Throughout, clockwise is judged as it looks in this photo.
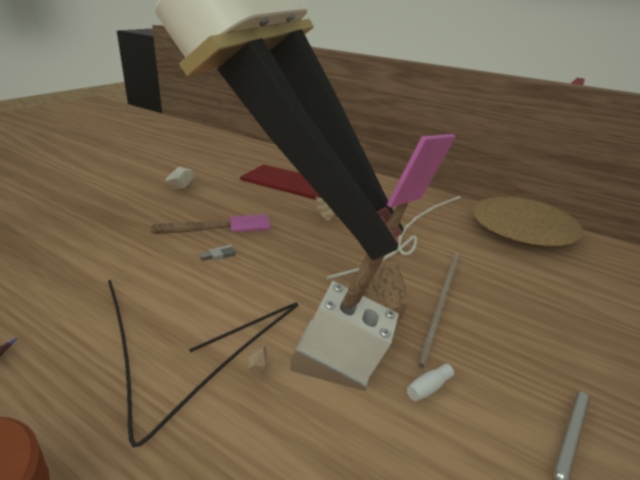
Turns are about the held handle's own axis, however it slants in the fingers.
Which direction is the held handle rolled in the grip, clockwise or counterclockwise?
clockwise
